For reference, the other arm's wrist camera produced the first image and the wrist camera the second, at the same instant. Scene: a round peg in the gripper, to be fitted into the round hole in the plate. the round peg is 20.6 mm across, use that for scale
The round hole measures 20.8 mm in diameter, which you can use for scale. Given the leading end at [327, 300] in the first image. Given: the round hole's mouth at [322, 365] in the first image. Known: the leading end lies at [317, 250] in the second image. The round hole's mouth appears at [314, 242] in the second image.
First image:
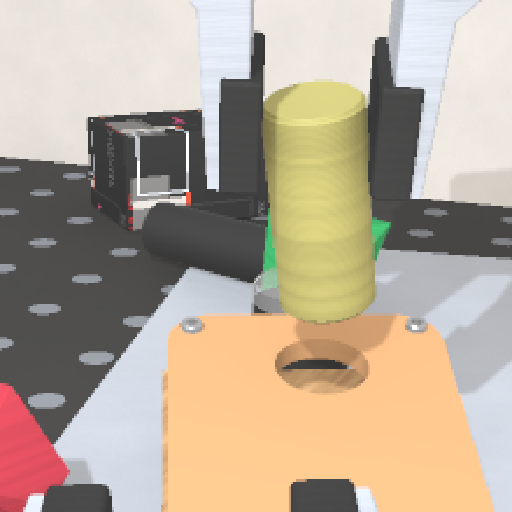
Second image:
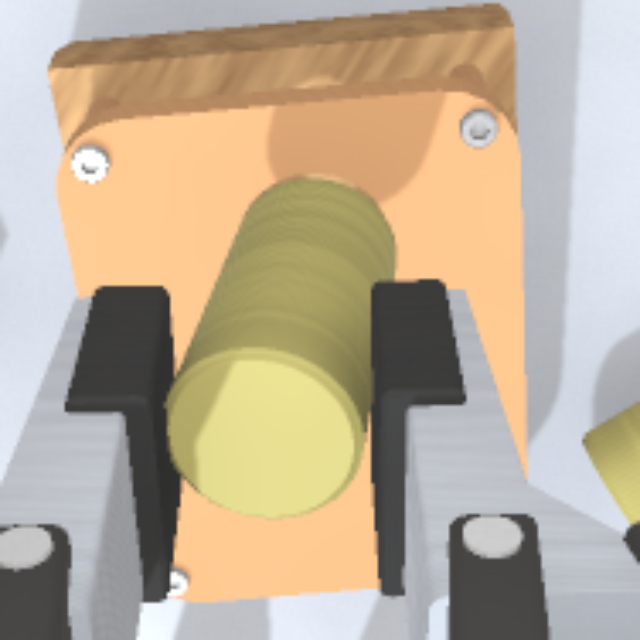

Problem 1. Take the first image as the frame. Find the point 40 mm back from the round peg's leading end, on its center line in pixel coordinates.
[314, 118]
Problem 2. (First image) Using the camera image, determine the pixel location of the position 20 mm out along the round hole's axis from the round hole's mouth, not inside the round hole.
[328, 285]
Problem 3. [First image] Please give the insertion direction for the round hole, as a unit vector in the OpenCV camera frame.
[-0.04, 0.74, 0.68]
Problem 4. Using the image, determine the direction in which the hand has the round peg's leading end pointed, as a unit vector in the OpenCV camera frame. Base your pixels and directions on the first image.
[0.10, 0.76, 0.65]
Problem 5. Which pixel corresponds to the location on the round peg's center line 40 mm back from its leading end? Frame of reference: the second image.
[266, 421]
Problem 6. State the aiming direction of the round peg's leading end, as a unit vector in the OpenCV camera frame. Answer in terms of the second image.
[0.11, -0.49, 0.87]
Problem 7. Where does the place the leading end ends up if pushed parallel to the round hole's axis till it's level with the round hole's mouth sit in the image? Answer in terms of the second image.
[316, 205]
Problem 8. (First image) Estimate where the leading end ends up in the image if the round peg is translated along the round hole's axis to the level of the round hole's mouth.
[323, 351]
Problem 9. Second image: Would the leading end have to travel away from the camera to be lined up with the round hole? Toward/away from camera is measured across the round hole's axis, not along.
yes
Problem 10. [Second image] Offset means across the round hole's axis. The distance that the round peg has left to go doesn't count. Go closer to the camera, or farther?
Farther.
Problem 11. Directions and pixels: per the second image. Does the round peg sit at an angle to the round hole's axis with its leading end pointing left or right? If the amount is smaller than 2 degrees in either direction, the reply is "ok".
right
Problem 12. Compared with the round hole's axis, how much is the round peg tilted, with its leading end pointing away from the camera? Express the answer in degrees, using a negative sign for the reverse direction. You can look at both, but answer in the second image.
+2
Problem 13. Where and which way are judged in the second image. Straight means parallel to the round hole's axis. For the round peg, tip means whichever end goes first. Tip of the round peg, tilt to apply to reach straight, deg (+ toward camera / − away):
2°
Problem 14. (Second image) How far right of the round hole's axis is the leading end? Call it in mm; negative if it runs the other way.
0
